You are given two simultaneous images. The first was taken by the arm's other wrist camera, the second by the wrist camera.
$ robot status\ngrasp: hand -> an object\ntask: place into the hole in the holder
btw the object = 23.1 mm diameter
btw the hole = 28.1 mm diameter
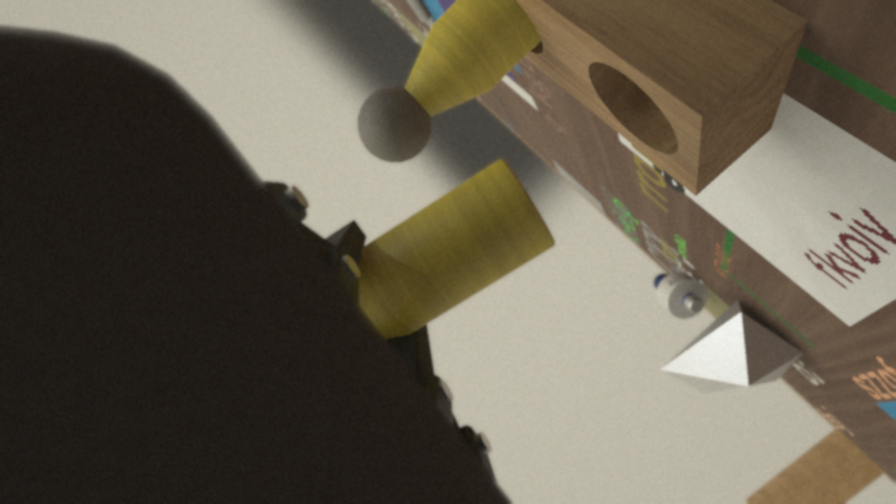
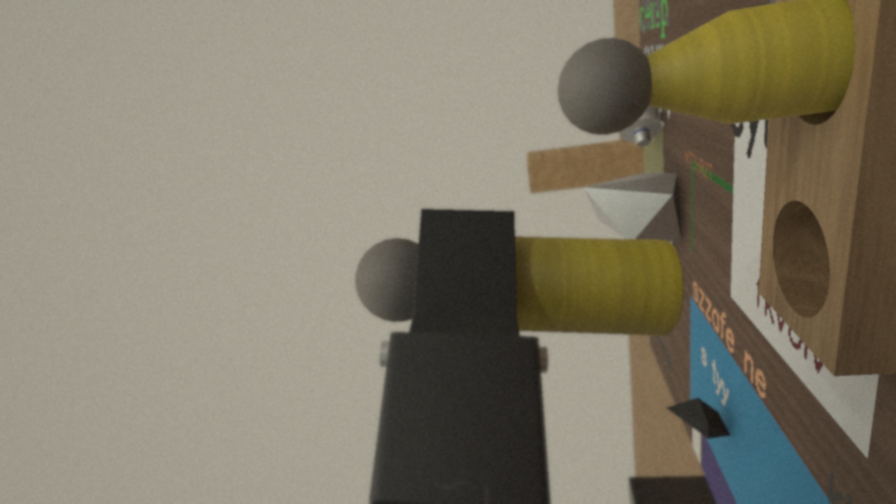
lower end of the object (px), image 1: (528,201)
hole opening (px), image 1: (631,109)
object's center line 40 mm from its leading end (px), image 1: (381,293)
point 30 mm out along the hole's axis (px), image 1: (534,199)
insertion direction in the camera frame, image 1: [0.72, -0.68, -0.12]
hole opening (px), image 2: (798,258)
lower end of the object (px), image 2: (665,287)
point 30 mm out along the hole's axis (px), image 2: (665,270)
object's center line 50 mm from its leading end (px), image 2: (457,281)
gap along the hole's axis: 3.16 cm
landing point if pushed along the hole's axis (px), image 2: (809,276)
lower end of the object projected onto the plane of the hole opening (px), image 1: (635,101)
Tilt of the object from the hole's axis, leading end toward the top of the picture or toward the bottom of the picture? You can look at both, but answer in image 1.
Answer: down
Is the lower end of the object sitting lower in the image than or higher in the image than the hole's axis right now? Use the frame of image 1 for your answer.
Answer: higher
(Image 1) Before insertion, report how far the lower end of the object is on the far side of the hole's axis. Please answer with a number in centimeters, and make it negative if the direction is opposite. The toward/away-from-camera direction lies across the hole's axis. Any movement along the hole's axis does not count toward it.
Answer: -0.60
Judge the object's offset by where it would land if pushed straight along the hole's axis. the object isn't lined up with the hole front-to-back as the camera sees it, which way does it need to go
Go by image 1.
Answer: back, away from the camera
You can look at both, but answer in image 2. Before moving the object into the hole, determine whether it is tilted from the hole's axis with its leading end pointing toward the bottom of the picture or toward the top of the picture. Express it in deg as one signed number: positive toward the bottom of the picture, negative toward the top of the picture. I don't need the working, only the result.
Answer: +6
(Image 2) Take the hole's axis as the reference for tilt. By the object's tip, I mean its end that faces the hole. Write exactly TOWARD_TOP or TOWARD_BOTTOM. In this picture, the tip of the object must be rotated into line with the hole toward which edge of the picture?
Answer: TOWARD_TOP
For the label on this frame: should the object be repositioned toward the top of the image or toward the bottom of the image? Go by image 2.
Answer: Top
